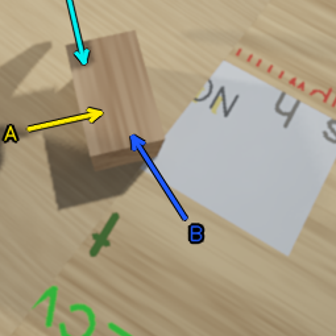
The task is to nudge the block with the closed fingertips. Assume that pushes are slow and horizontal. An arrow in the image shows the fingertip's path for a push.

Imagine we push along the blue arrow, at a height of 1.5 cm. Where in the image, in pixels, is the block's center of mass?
(114, 104)

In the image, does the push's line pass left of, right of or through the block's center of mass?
Through it

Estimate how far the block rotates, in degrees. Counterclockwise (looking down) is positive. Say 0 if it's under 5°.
0
